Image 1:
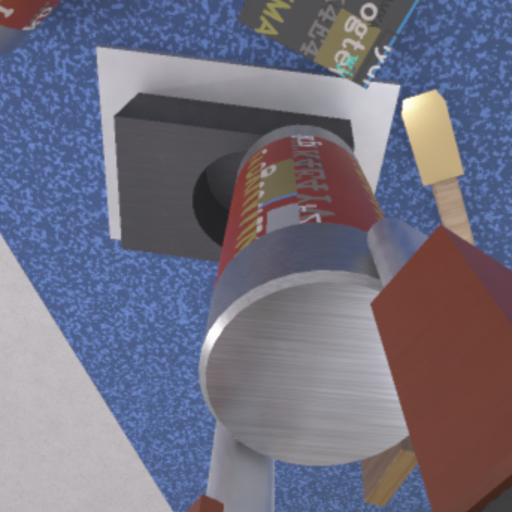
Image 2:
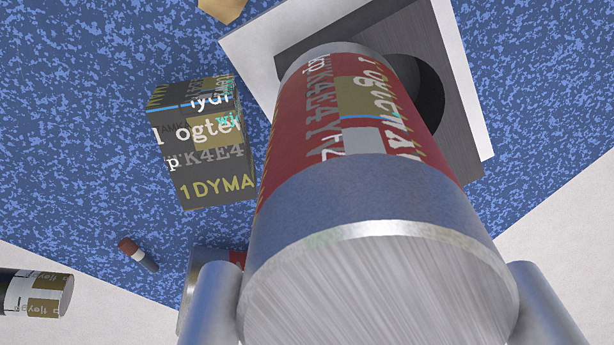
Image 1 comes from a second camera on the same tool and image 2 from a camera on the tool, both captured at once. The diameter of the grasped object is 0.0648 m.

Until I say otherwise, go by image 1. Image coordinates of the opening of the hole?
(252, 207)
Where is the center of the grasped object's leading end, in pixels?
(299, 184)
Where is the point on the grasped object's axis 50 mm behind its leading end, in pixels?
(304, 228)
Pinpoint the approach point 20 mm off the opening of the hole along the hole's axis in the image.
(248, 226)
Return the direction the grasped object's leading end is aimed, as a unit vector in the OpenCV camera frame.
[0.00, -0.38, 0.92]
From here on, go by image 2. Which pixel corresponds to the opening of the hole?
(387, 113)
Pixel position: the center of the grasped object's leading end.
(338, 103)
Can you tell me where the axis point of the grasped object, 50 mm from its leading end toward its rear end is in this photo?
(346, 148)
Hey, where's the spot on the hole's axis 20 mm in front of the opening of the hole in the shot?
(398, 129)
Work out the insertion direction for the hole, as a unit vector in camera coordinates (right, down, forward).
[-0.14, -0.52, 0.84]
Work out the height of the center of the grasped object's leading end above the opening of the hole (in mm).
7.0 mm
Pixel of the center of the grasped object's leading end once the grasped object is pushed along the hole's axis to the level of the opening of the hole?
(336, 98)
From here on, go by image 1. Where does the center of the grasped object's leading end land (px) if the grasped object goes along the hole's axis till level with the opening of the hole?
(299, 178)
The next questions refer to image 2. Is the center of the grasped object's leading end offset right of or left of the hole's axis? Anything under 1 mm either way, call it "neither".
left
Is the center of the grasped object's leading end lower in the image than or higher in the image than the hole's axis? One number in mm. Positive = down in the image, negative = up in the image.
-11.0
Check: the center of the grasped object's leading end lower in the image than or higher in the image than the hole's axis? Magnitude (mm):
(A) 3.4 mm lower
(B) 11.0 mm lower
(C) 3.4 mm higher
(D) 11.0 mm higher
D
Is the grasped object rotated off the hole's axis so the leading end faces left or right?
right
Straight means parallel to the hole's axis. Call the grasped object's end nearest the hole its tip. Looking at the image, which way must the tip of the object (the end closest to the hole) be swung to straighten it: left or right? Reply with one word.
left
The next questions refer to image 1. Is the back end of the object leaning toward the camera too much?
Yes
